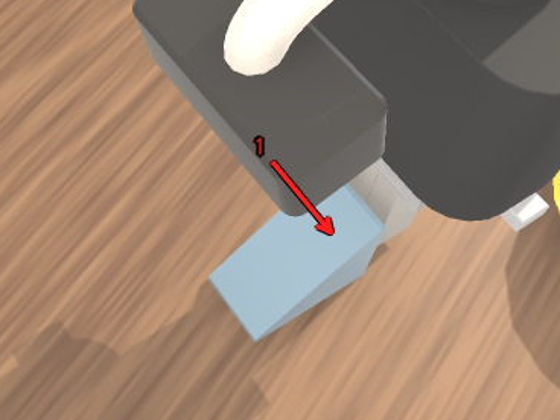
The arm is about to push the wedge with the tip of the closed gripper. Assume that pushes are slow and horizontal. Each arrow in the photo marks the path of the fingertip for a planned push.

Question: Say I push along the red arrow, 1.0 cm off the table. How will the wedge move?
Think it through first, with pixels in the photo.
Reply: The push goes from (273, 163) to (330, 232).
In the photo, it goes mostly down.
The center of mass is at (306, 252). Projected to the push's height, it's at (304, 256).
The push's line passes right of the center of mass.
Pushing down, right of the center of mass, turns it clockwise.
Answer: It slides, and turns clockwise by about 30° (seen from above).
